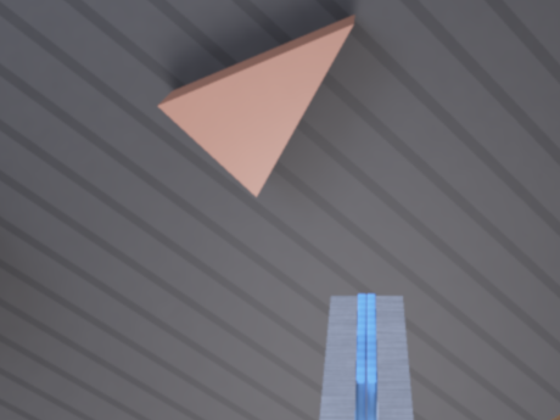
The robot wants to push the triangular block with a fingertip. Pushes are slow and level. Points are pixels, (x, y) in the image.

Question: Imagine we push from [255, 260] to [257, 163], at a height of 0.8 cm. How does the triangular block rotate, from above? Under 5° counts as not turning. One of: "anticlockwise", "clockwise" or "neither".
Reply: neither
